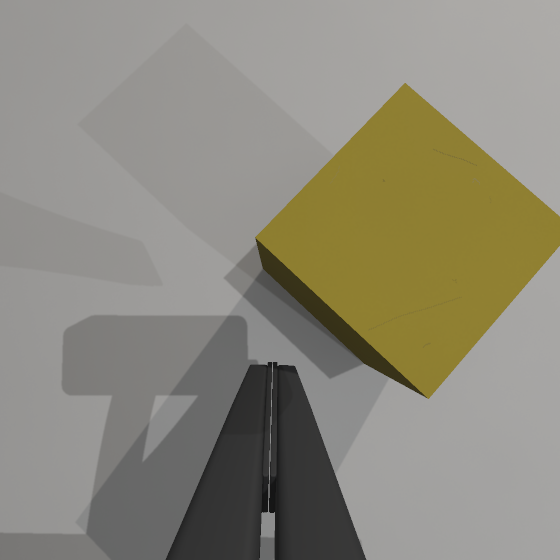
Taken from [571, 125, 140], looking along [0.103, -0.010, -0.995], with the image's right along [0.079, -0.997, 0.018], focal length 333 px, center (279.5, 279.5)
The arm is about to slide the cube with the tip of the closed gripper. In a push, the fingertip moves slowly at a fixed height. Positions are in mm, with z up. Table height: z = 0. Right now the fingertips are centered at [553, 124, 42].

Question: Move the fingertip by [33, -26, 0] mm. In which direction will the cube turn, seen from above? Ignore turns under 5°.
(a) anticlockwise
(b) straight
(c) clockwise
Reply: b
